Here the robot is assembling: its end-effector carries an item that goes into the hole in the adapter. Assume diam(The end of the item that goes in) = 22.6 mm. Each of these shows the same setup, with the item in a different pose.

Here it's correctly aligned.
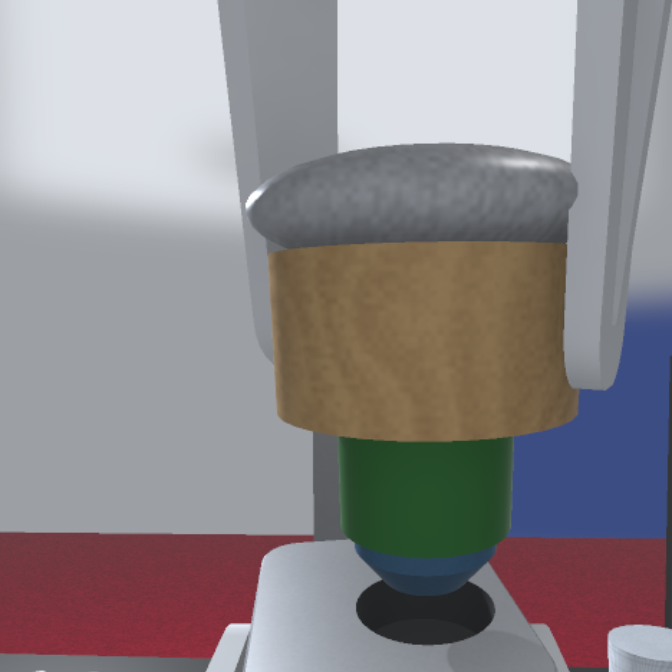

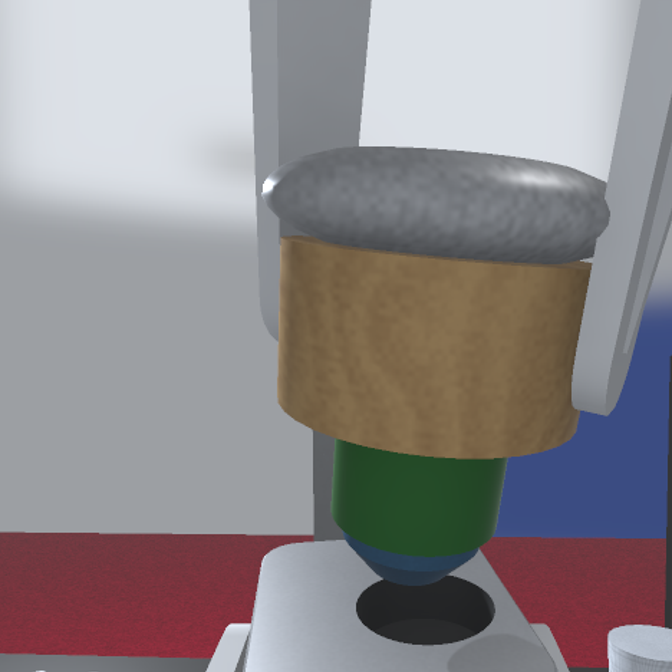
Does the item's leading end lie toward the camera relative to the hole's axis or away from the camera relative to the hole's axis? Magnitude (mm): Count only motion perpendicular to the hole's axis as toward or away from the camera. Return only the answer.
Away, 3.0 mm
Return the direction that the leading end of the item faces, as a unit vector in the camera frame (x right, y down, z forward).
[-0.08, 0.94, 0.34]

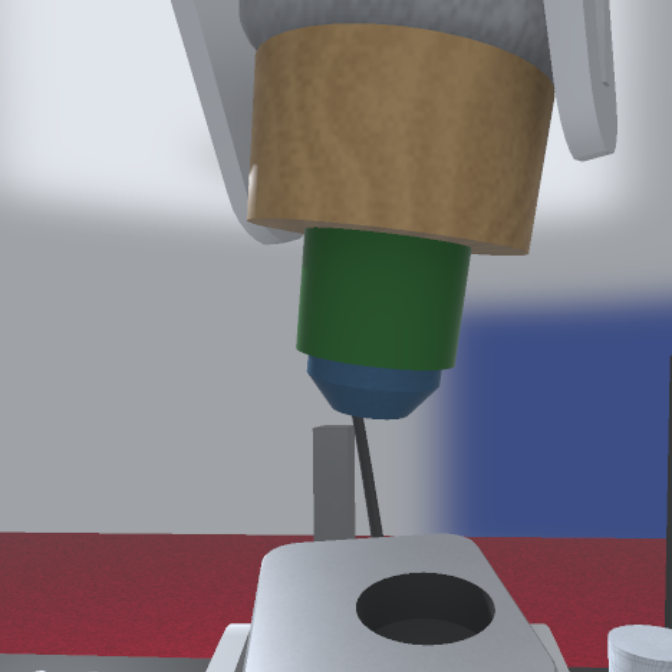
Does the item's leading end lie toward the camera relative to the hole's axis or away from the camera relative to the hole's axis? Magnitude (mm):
Away, 11.7 mm
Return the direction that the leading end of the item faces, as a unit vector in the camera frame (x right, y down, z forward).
[-0.11, 0.96, 0.25]

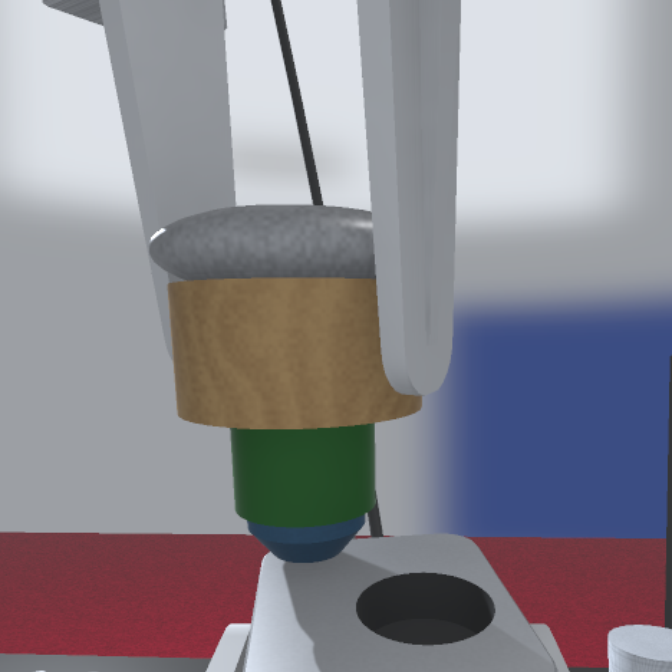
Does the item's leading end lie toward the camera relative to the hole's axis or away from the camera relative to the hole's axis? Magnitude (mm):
Away, 20.2 mm
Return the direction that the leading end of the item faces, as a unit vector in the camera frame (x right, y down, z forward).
[0.01, 0.98, 0.19]

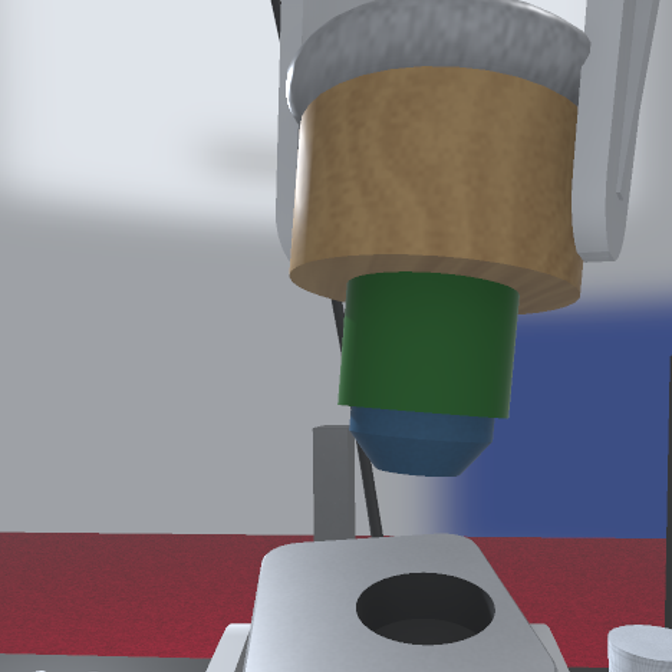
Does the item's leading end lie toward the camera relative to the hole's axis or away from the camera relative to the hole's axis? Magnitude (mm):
Away, 1.5 mm
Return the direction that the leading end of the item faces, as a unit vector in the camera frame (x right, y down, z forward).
[-0.08, 1.00, 0.04]

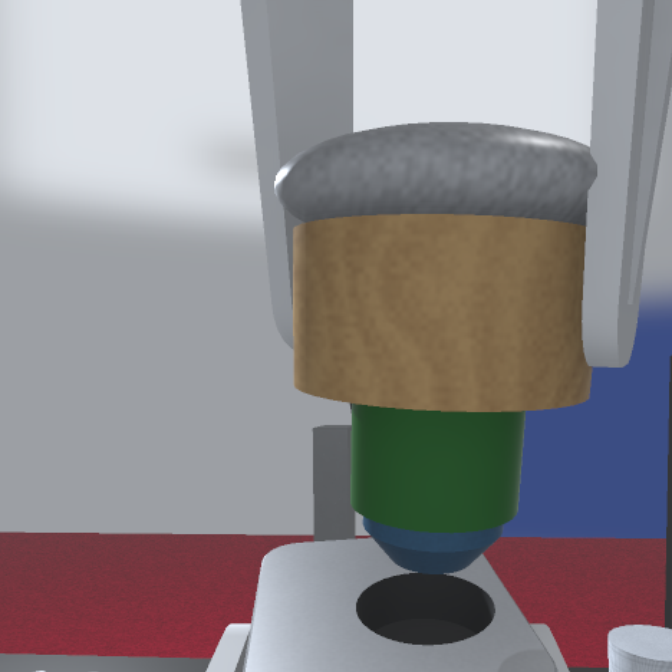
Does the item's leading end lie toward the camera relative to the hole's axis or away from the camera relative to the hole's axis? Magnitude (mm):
Away, 1.8 mm
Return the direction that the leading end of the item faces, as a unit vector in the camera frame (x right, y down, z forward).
[-0.03, 0.98, 0.21]

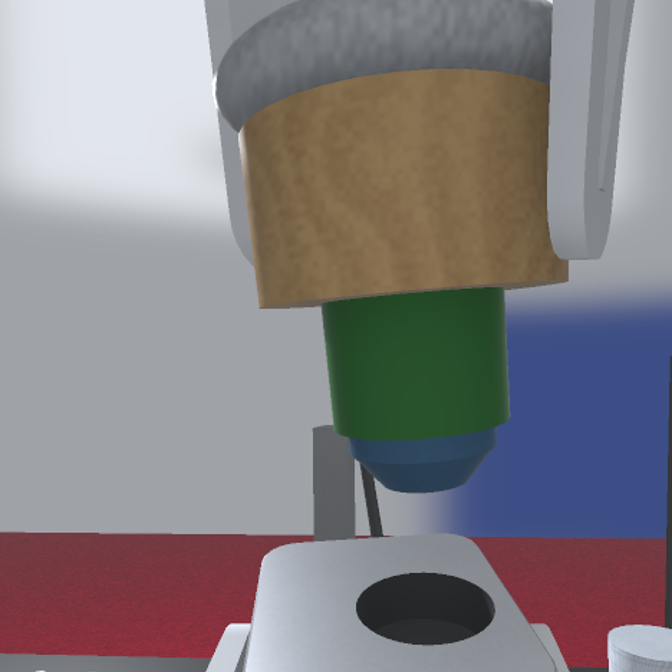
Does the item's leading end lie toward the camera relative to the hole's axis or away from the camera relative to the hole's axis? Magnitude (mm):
0.0 mm
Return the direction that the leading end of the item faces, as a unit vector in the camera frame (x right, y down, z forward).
[0.08, 0.98, 0.19]

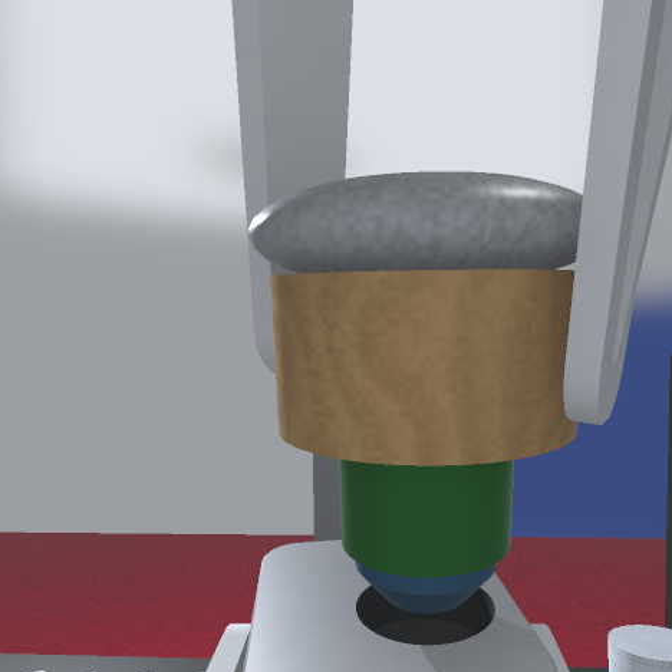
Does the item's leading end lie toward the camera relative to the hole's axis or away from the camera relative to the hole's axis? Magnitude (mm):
0.0 mm
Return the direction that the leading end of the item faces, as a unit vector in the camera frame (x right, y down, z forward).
[0.01, 0.97, 0.23]
